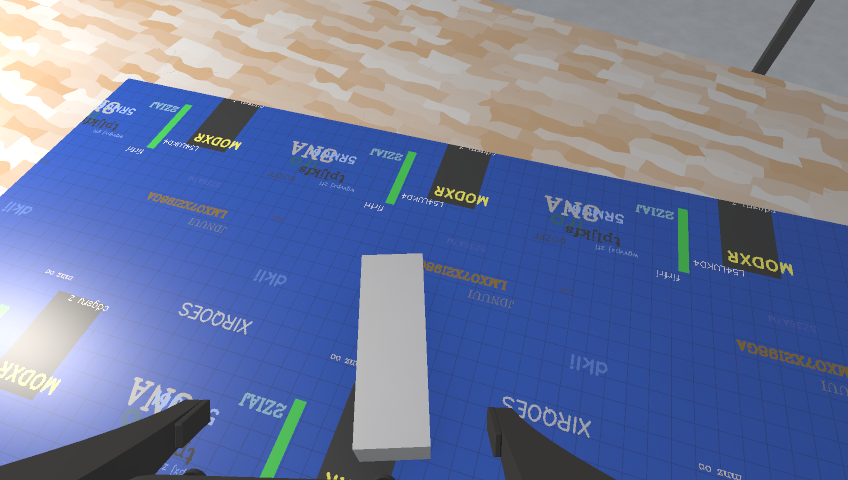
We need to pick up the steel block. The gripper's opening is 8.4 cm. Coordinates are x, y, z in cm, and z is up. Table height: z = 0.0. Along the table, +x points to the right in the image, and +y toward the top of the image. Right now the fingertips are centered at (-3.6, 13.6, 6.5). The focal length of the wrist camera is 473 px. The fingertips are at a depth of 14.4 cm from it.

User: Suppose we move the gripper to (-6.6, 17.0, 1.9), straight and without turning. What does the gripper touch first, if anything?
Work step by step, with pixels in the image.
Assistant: Path of the gripper's tip: (348, 413) to (299, 362)
Height above the table: 6.5 cm to 1.9 cm
After 5.6 cm, a finger hits the steel block at (410, 376).
Answer: The steel block

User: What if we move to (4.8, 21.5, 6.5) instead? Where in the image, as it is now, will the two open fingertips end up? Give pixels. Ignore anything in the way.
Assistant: (471, 209) and (683, 212)

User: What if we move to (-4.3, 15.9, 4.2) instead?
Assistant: (230, 365) and (456, 370)

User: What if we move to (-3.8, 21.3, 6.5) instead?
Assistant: (255, 213) and (465, 217)

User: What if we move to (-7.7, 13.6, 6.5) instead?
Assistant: (77, 412) and (352, 419)
